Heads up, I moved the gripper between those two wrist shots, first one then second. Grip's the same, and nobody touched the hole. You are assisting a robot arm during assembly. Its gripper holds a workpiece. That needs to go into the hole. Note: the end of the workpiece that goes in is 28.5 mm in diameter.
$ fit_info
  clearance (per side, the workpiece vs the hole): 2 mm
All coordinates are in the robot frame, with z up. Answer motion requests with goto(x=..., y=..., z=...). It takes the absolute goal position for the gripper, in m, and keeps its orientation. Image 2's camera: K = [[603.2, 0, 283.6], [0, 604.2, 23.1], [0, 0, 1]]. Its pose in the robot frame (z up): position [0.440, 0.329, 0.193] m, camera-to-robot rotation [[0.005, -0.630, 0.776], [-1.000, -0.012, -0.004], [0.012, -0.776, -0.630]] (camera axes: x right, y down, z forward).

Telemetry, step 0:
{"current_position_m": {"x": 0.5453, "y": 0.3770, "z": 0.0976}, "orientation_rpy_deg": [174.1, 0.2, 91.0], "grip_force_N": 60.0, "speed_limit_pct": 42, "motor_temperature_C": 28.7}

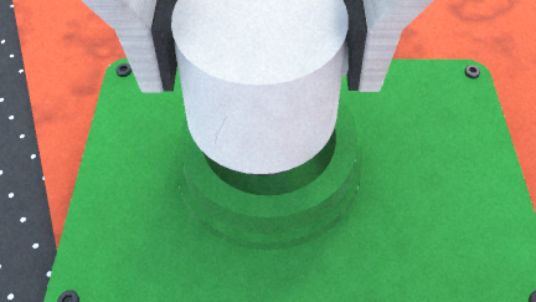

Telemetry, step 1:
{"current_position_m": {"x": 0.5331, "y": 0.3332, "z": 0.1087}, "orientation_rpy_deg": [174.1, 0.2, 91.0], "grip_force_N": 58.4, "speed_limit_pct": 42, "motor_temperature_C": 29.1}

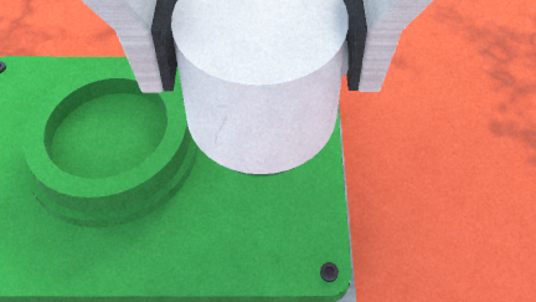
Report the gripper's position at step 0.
{"x": 0.5453, "y": 0.3770, "z": 0.0976}

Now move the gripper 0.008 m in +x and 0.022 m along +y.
goto(x=0.5411, y=0.3552, z=0.1087)
